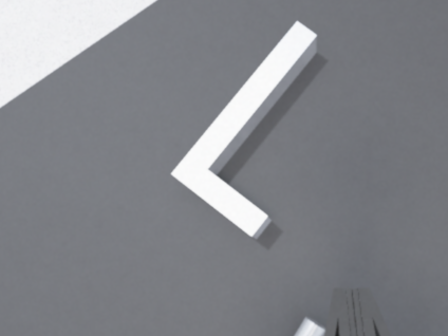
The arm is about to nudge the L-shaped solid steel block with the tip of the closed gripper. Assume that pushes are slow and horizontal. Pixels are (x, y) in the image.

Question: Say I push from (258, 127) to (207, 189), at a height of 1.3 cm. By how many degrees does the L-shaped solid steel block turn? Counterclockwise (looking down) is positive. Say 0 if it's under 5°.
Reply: 0
